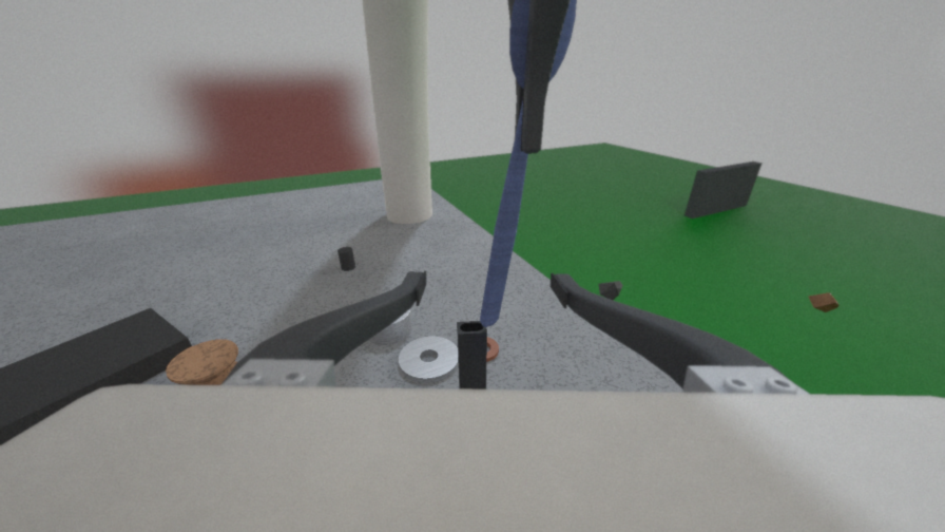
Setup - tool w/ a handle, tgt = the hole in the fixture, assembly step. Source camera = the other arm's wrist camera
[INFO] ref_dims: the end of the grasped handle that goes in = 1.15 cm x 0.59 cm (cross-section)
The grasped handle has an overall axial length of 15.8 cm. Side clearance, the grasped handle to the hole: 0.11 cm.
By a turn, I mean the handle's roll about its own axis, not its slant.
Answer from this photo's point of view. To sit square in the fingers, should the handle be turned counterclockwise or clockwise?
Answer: Clockwise
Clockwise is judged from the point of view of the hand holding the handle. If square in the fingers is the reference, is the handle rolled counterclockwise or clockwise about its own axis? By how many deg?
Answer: 25 degrees counterclockwise
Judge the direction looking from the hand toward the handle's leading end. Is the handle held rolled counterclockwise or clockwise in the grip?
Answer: Counterclockwise
